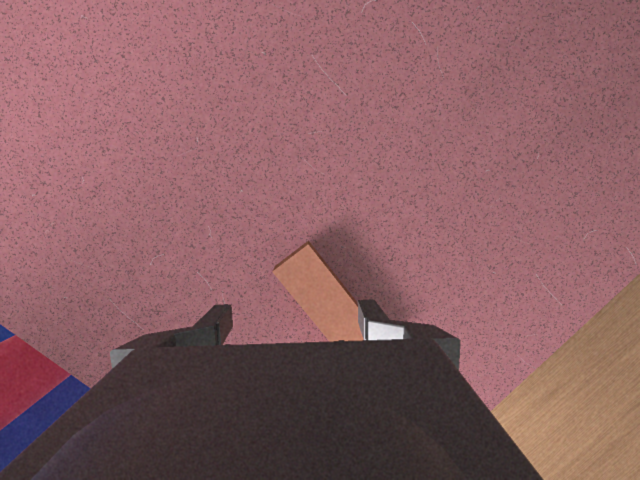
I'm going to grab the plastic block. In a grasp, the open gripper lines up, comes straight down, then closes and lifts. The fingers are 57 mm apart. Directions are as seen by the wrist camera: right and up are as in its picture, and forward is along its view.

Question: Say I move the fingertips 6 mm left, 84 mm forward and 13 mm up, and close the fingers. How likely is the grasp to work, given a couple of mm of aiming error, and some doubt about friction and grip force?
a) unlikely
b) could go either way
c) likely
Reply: b
